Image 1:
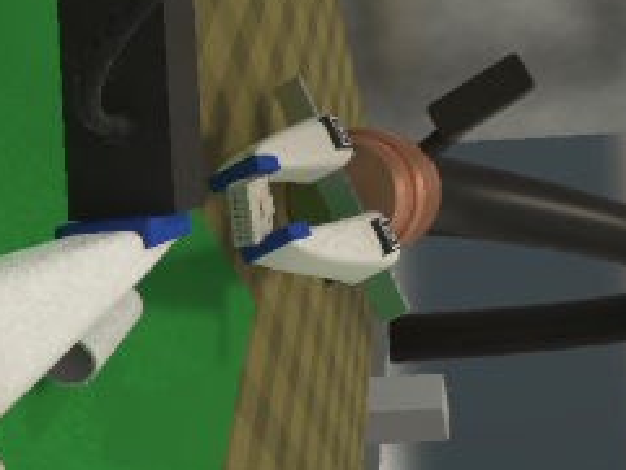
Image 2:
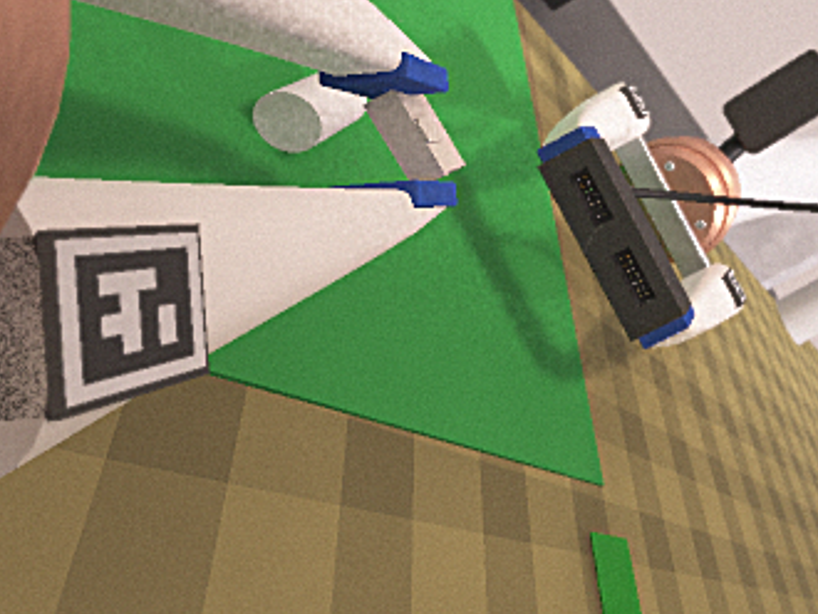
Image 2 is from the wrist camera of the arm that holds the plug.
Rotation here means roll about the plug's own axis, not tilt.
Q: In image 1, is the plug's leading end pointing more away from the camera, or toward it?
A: Toward
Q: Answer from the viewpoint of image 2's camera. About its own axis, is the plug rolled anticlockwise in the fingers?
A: Yes
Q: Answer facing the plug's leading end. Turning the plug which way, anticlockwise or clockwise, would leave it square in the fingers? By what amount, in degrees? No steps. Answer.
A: 23° anticlockwise
